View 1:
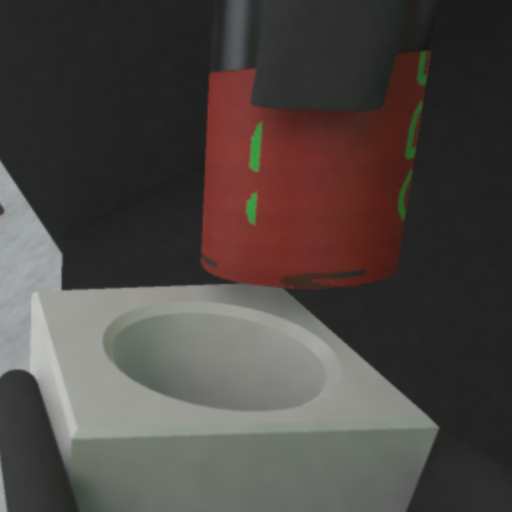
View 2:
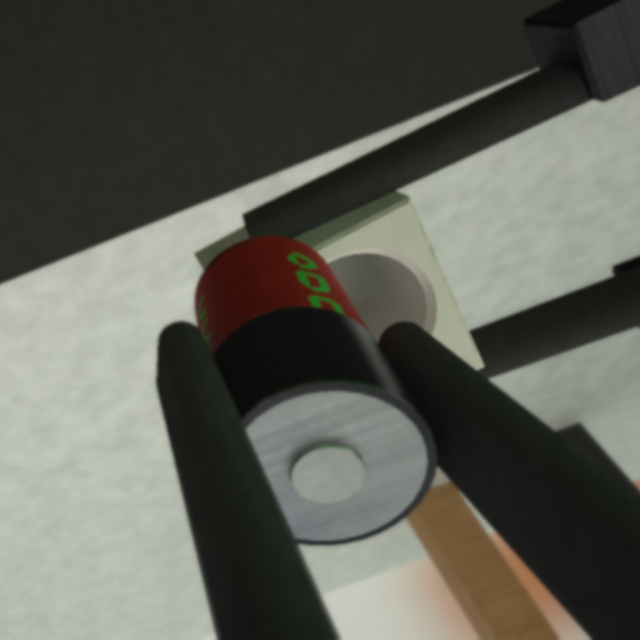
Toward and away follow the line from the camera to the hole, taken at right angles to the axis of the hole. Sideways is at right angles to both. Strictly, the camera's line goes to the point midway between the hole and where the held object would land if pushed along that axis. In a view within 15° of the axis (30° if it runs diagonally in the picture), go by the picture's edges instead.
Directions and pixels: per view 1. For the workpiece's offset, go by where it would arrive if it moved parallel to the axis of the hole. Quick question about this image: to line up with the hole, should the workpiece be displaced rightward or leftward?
It should be displaced leftward.

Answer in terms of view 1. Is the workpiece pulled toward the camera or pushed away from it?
pushed

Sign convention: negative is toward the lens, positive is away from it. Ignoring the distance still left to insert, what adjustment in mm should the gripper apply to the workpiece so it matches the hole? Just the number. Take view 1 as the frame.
-26

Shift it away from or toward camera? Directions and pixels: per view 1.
Toward

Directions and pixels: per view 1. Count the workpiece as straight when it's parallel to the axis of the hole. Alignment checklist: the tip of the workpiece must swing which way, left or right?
left

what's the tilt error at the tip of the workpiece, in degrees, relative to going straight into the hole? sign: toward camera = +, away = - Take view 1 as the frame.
+6°

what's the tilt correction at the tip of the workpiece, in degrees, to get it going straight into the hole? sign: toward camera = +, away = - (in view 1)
-6°

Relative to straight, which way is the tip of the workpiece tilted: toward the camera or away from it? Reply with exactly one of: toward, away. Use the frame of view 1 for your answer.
toward
